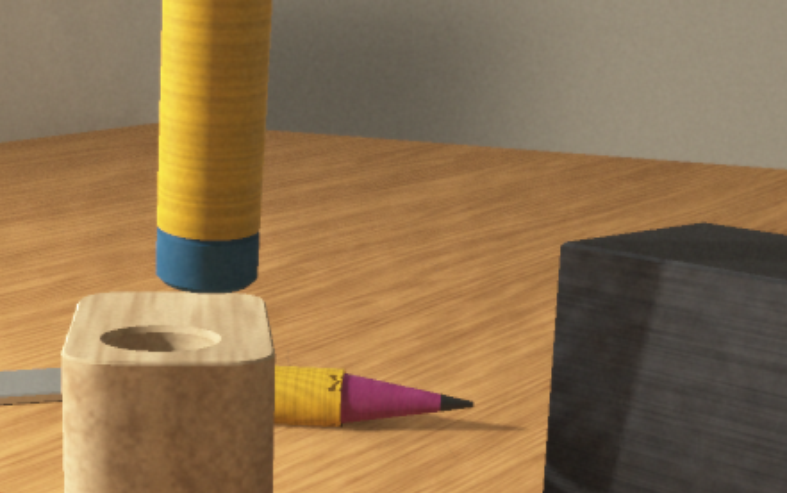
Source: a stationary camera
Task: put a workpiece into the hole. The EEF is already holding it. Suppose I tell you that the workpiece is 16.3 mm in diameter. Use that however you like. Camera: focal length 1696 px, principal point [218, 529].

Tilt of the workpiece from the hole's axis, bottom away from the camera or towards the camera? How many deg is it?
away, 8°
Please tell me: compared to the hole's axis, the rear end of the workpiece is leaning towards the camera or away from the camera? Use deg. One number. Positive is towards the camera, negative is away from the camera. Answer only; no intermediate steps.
+8
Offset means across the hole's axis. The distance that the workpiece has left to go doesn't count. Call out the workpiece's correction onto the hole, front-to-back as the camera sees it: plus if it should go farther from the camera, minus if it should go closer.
+4.6 mm
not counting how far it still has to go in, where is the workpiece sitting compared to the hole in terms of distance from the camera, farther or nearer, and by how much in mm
nearer, 4.6 mm
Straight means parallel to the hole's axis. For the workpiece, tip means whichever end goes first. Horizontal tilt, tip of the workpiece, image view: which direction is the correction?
Right
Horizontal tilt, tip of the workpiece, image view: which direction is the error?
Left
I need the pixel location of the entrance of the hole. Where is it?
[160, 338]
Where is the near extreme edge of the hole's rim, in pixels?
[159, 350]
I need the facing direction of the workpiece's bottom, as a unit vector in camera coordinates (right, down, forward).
[-0.04, 0.89, 0.45]
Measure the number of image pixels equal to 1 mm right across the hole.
6.1
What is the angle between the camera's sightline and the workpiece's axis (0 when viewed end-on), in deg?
72°
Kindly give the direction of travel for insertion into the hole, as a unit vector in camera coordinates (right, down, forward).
[-0.01, 0.95, 0.32]
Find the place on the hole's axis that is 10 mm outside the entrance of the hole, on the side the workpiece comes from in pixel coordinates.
[160, 277]
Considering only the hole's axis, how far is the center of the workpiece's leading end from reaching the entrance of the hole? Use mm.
10.5 mm
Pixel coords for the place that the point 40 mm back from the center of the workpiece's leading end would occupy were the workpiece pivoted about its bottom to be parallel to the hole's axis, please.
[207, 17]
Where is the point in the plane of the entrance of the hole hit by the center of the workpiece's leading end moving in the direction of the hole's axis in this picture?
[206, 344]
